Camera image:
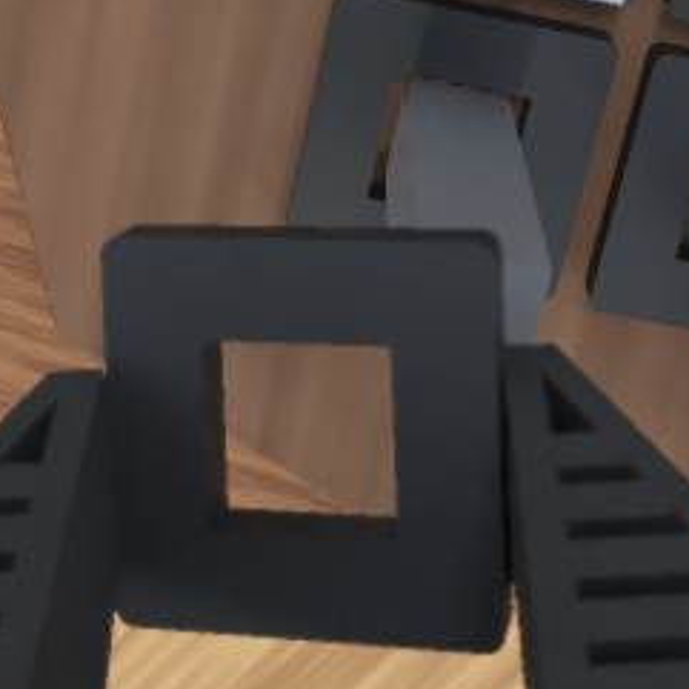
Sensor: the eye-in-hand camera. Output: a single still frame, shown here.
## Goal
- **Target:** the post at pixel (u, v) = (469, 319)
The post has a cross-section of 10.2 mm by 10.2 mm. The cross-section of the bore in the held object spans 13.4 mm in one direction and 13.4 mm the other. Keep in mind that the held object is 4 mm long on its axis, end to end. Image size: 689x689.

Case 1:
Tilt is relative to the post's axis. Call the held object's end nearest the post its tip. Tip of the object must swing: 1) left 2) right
1
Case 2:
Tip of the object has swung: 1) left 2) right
2
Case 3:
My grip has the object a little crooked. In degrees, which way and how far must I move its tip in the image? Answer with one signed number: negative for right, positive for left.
13°
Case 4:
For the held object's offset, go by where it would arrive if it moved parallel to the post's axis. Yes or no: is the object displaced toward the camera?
No
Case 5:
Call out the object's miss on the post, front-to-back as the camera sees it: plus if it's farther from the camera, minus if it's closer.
+3.9 mm
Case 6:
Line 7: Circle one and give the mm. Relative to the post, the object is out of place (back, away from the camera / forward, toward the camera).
Back, away from the camera, 3.9 mm
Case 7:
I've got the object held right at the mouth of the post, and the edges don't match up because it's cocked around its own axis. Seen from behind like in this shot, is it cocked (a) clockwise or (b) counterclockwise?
b
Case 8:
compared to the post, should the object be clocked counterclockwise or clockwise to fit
clockwise
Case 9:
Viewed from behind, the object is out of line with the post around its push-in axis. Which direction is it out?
Counterclockwise
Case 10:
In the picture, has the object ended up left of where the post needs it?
Yes
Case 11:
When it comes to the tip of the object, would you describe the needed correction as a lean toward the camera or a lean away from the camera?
Toward
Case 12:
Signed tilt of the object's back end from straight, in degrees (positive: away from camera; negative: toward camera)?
-12°
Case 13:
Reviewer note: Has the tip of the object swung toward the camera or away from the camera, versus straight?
The tip has swung 12° away from the camera.
